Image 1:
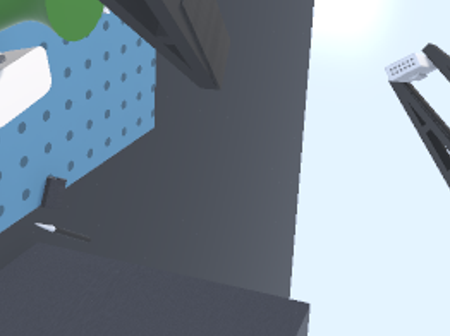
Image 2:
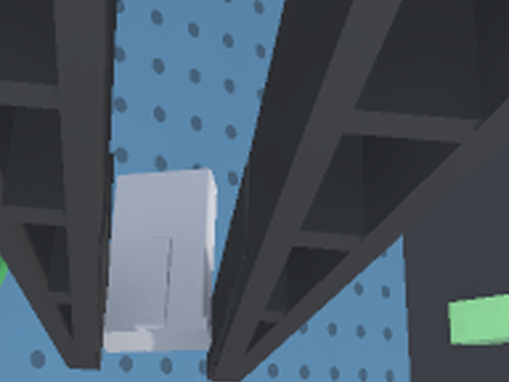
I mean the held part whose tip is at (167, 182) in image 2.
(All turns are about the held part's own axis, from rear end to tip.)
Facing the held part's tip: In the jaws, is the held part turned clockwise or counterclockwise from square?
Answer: clockwise

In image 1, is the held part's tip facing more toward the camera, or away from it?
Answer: toward
